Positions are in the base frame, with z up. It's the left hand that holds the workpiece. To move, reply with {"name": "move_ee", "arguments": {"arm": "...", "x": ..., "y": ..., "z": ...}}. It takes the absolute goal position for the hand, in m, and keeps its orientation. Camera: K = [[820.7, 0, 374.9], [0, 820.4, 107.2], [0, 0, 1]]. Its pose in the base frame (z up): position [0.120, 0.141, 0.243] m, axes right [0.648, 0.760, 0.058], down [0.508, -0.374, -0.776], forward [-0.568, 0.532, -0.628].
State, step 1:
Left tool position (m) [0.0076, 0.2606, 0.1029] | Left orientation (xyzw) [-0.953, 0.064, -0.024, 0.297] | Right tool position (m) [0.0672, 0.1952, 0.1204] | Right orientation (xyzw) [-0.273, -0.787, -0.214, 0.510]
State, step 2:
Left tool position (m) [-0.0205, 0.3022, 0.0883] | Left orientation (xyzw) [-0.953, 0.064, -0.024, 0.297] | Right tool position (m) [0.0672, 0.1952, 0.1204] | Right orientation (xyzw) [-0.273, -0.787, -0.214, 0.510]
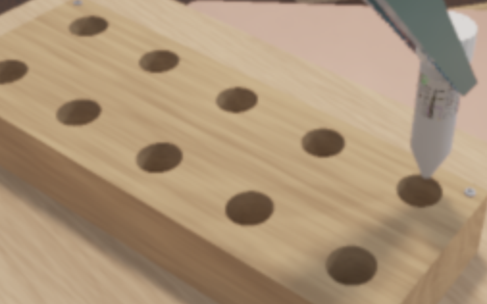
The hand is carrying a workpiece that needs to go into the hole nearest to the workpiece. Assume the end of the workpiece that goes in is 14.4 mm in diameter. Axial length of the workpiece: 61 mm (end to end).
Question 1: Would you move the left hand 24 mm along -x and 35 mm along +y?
{"name": "move_ee", "arguments": {"arm": "left", "x": -0.0445, "y": 0.3372, "z": 0.0883}}

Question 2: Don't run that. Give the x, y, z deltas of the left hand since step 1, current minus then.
[-0.0281, 0.0416, -0.0146]

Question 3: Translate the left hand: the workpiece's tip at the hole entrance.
{"name": "move_ee", "arguments": {"arm": "left", "x": -0.0224, "y": 0.3018, "z": 0.0794}}
